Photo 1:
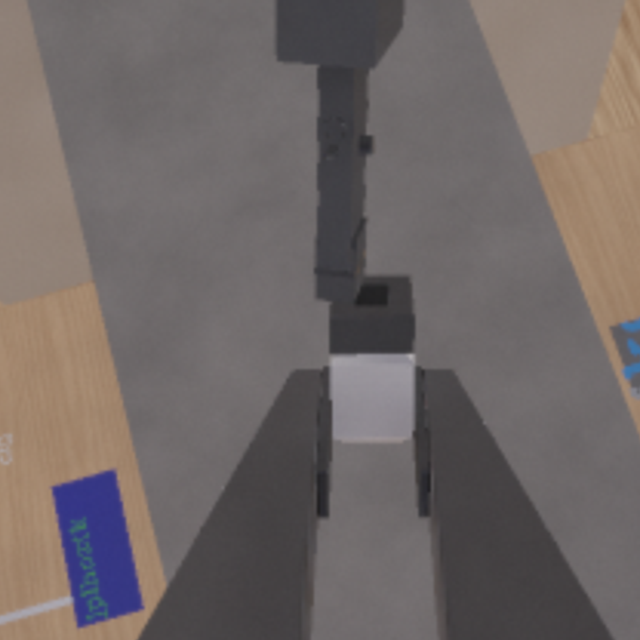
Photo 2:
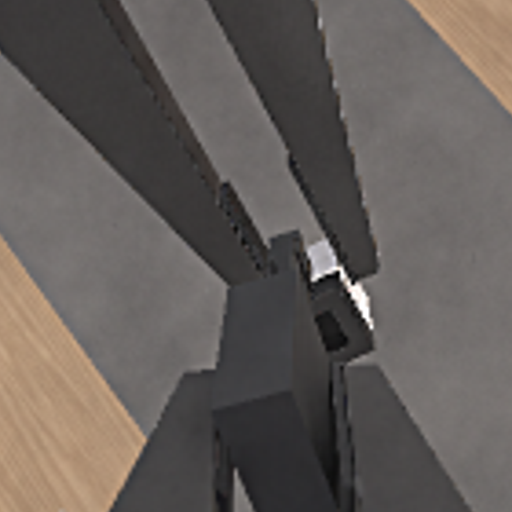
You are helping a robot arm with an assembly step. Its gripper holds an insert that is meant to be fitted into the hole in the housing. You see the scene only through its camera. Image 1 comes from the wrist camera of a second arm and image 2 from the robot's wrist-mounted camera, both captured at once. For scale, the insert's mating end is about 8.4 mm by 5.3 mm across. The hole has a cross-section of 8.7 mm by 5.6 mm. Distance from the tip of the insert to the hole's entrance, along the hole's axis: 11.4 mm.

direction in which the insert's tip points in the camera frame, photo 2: [0.02, -0.55, 0.83]
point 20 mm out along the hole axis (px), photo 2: (333, 389)
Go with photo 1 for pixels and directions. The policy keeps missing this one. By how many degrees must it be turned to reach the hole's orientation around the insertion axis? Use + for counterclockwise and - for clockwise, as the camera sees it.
9°
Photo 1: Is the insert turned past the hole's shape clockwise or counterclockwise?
clockwise
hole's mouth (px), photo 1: (371, 294)
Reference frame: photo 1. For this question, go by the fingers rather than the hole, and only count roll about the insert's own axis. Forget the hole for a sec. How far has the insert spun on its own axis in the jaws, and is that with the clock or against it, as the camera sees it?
17 degrees against the clock
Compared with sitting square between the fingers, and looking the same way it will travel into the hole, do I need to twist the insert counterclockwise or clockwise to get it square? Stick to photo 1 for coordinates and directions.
clockwise
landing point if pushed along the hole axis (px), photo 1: (342, 364)
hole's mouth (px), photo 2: (327, 333)
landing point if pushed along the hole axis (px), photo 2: (290, 225)
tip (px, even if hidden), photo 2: (291, 253)
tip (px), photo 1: (340, 288)
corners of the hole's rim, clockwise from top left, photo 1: (354, 283), (388, 283), (389, 305), (354, 305)
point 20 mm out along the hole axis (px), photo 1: (370, 172)
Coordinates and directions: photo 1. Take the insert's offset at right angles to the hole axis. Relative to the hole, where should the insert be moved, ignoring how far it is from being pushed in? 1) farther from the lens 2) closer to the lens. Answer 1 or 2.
1
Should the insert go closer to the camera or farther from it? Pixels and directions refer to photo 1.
Farther
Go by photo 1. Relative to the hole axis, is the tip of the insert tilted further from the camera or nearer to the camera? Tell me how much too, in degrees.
further, 2°
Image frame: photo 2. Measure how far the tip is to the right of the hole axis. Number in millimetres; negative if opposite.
-5
